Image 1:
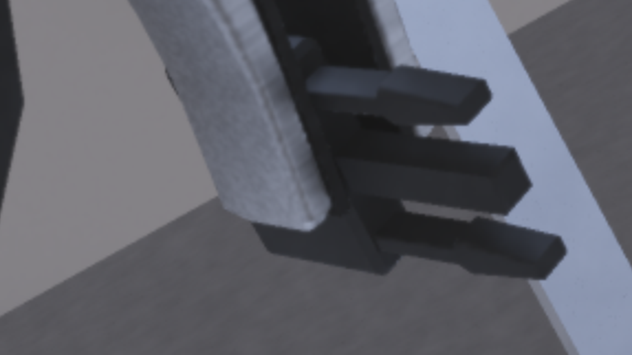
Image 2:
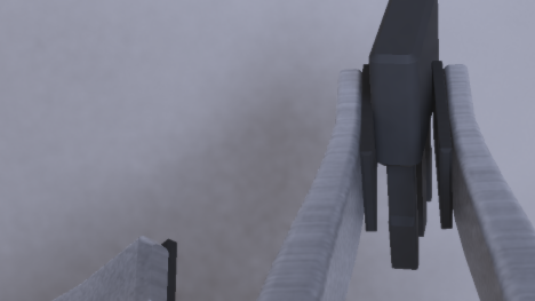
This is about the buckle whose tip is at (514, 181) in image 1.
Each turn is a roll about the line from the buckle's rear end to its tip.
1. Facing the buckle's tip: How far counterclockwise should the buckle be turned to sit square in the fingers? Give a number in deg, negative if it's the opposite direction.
-9
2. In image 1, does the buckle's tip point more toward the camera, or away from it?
toward
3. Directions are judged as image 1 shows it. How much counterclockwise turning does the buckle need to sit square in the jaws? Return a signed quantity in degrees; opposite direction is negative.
-9
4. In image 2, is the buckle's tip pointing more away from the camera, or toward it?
away
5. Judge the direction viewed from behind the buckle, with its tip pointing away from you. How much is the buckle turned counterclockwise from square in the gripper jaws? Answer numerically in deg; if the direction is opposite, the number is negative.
-9
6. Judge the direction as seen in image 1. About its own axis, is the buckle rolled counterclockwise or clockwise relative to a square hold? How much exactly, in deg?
9° counterclockwise
